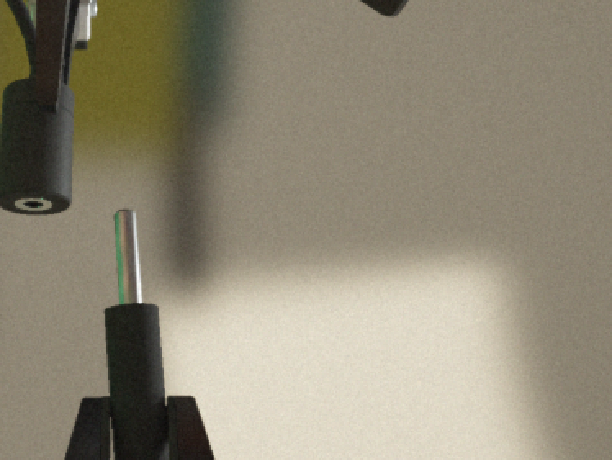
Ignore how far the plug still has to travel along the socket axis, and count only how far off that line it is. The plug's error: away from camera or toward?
Toward the camera.
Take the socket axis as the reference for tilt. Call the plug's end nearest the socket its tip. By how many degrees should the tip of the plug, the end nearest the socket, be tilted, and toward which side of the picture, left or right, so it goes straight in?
3° to the right
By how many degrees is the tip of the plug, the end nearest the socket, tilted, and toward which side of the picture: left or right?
3° to the left
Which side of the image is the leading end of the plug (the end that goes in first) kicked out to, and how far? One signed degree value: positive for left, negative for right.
3°
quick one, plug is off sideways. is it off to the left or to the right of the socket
to the right
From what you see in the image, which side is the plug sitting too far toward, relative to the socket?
The right
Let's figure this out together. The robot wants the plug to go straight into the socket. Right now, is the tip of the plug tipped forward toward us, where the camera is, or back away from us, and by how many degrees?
Back away from us, 2 degrees.
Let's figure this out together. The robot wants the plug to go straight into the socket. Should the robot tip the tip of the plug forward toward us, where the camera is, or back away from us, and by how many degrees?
Forward toward us, 2 degrees.
